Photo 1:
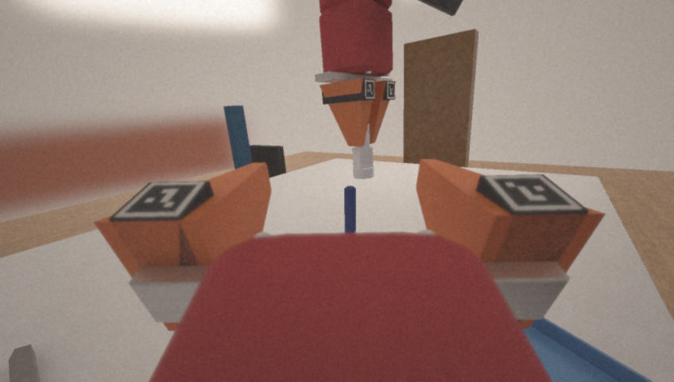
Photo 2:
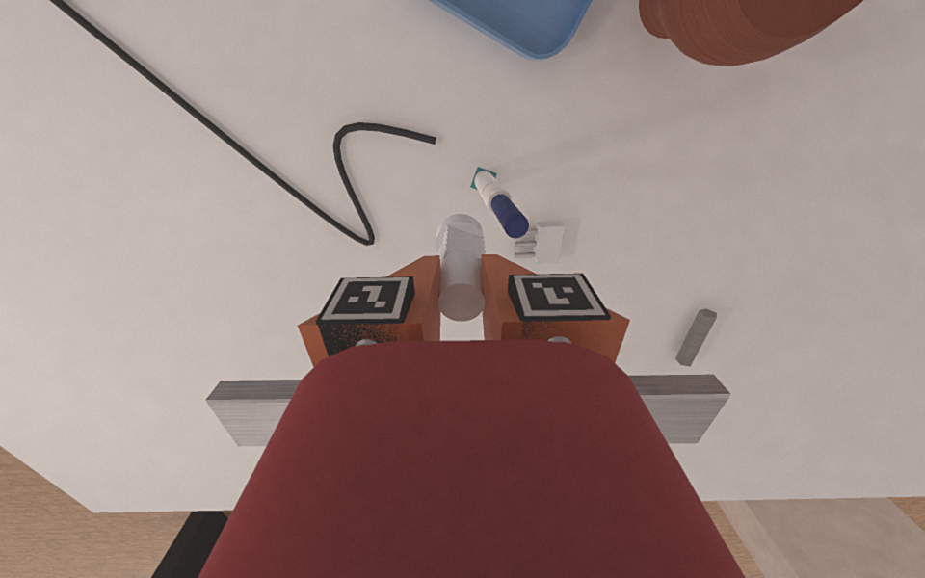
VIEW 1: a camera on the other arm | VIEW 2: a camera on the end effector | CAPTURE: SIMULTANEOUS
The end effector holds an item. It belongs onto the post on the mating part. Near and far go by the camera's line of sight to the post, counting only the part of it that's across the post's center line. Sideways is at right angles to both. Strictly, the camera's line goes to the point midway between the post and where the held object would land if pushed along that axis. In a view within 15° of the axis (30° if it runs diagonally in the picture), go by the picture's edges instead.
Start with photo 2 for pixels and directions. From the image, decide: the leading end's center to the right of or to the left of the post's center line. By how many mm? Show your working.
Leading end at (460, 236), post at (517, 227)
Gap along the axis ≈ 2.7 mm
Pushed straight on, it lands at (459, 234)
Its miss has a component of 55.7 px to the left
Scale that way ≈ 2.14 px/mm
Offset = 55.7 / 2.14 = 26.0 mm
=> 26.0 mm left
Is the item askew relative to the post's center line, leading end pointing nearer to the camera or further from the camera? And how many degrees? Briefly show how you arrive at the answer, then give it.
Leading end at (460, 236)
50 mm back along its center line: (461, 297)
If it were straight, that would be at (467, 283)
The difference has a component of 10.2 px further from the camera
At about 2.69 px/mm, that's 10.2 / 2.69 = 3.8 mm
Its back end leans asin(3.8 / 50) = 4° that way, so its leading end points nearer to the camera
=> 4 deg nearer
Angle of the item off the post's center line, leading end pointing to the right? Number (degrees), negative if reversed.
5
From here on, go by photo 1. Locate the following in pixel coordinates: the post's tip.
(350, 187)
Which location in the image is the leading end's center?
(363, 176)
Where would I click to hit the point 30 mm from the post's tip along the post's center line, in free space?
(350, 156)
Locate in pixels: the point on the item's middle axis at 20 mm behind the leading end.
(362, 157)
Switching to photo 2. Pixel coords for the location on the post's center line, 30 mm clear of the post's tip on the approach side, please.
(533, 250)
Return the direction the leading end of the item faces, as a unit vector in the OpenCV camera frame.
[0.01, -0.55, 0.83]
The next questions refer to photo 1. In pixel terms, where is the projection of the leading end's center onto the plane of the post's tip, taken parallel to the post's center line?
(363, 179)
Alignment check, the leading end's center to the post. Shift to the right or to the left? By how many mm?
13.4 mm left
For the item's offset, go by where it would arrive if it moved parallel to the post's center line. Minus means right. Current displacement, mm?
-13.4 mm
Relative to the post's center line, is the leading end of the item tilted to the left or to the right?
Right
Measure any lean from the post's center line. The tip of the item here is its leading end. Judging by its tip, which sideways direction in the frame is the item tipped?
Right
